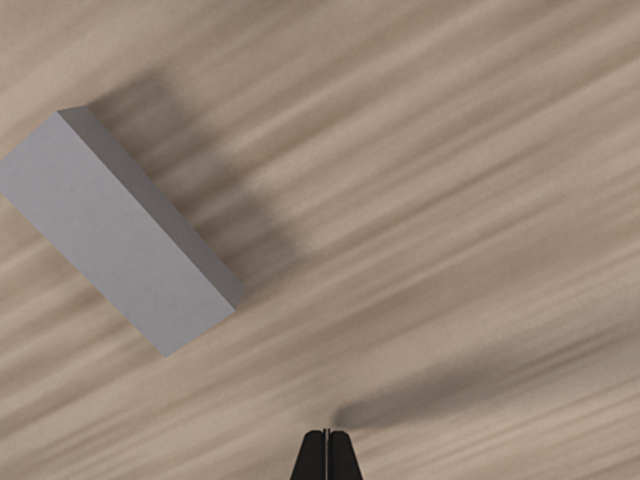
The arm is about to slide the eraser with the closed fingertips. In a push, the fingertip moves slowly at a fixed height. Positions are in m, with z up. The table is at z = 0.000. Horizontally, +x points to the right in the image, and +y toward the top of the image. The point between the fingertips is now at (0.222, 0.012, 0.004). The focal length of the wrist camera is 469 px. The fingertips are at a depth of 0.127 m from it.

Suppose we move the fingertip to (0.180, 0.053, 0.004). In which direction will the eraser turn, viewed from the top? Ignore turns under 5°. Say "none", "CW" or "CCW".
CW

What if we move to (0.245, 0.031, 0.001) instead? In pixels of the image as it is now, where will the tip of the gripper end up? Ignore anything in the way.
(414, 375)
